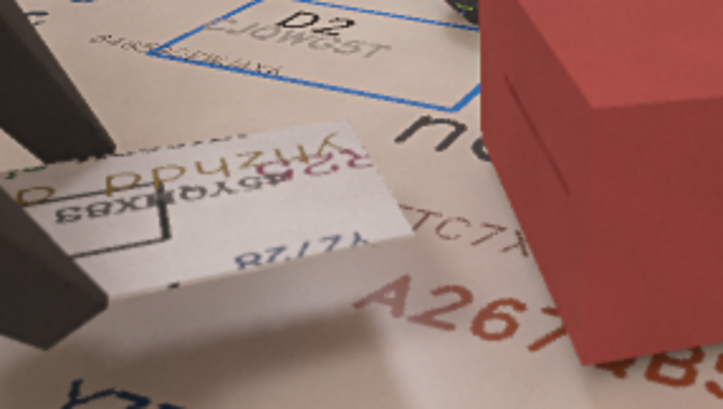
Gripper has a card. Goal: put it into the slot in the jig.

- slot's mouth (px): [533, 128]
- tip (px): [377, 171]
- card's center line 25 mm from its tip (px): [243, 195]
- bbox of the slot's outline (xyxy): [503, 70, 570, 201]
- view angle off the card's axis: 80°
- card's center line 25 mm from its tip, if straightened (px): [242, 185]
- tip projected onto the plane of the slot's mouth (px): [533, 155]
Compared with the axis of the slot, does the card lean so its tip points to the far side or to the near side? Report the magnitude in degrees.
7° to the far side
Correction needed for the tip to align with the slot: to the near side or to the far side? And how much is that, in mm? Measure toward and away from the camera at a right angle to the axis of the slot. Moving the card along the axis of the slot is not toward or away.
Unclear from this view: probably between 11.0 mm to the near side and 1.0 mm to the near side. A closer look or another angle would help.
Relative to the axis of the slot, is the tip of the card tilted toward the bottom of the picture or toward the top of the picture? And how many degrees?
4° up
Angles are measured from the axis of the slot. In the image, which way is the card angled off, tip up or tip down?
Tip up
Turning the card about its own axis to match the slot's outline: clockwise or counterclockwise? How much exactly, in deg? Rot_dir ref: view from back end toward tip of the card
3° clockwise
